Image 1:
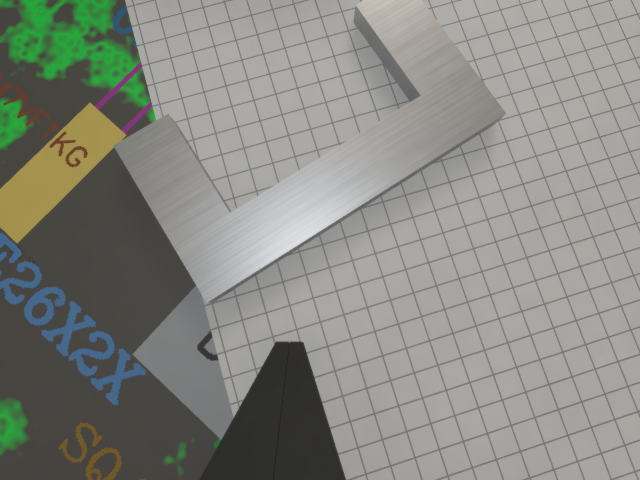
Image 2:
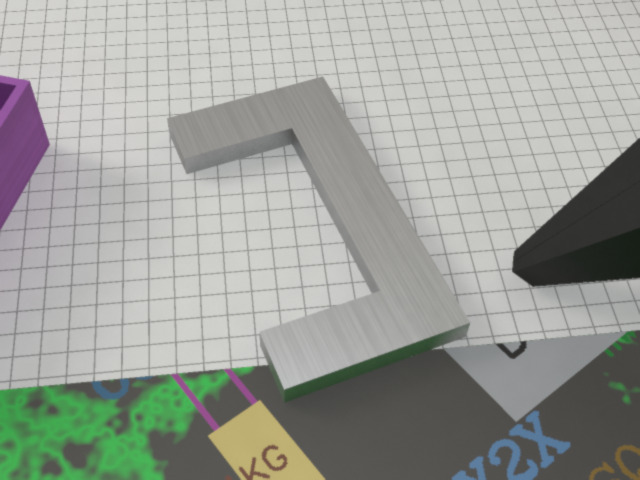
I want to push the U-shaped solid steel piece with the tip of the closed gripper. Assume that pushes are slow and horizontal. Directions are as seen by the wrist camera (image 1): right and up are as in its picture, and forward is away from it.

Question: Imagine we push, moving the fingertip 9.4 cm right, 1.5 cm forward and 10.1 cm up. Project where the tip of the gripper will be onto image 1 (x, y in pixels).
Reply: [510, 107]

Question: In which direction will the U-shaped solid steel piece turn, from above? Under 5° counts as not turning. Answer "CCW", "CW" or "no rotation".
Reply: no rotation

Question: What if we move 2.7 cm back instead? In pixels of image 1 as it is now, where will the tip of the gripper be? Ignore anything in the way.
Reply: [283, 375]
